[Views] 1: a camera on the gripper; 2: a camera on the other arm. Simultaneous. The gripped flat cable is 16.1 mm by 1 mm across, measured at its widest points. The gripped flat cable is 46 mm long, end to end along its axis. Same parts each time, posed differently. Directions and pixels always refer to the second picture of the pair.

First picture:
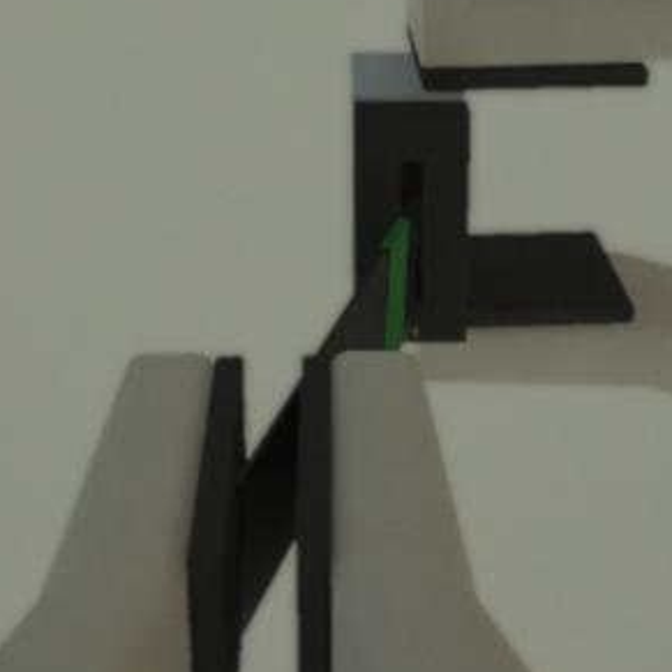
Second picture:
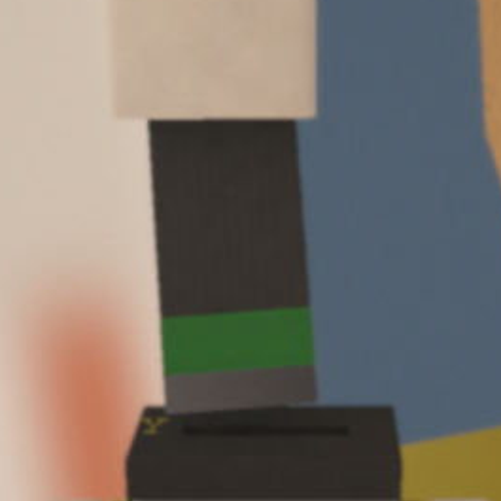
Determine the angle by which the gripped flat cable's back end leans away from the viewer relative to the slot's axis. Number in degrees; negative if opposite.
21
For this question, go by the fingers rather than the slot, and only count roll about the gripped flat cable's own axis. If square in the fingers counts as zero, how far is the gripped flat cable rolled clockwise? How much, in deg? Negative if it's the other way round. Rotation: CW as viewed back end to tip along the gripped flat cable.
2

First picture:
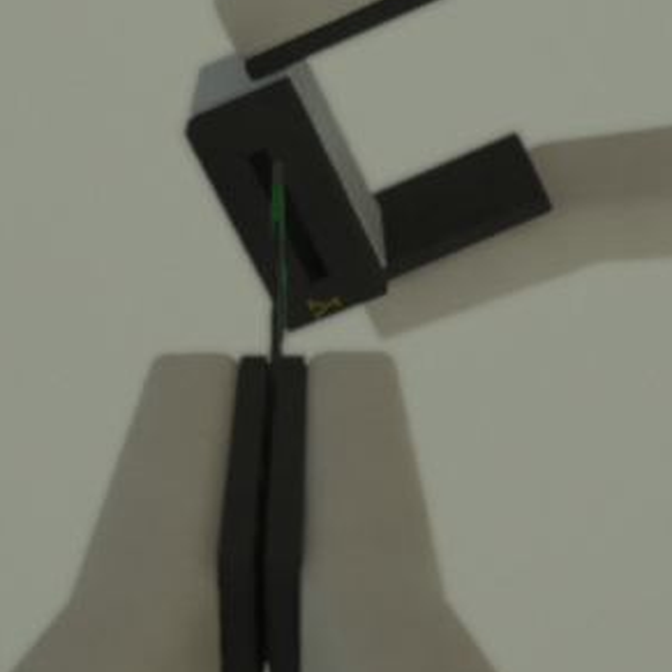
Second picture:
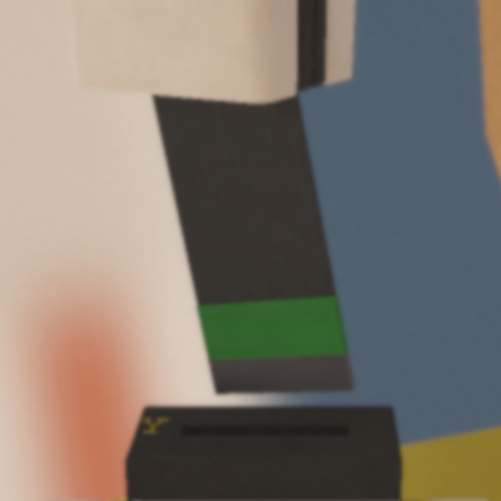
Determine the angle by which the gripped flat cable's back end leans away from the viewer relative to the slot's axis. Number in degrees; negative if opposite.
5
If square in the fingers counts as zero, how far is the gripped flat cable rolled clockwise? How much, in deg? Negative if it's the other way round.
0
